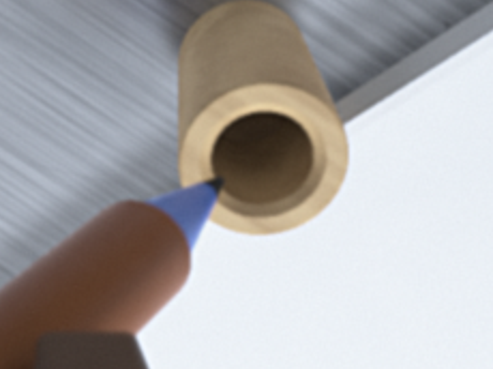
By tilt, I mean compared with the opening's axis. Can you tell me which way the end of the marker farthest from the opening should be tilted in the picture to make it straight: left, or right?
Right

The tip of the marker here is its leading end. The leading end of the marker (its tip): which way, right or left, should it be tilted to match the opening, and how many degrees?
Left, 22.2°

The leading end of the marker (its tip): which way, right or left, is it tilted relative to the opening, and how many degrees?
Right, 22.2°

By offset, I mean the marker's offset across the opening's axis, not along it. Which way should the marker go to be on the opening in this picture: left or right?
right
